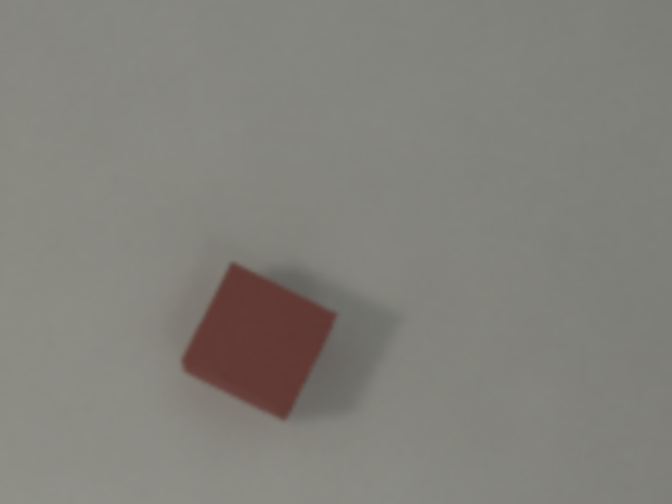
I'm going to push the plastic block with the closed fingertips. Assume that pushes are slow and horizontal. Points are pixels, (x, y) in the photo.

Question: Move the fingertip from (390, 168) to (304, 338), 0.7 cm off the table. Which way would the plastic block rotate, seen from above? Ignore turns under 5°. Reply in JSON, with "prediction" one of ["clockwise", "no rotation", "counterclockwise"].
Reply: {"prediction": "clockwise"}
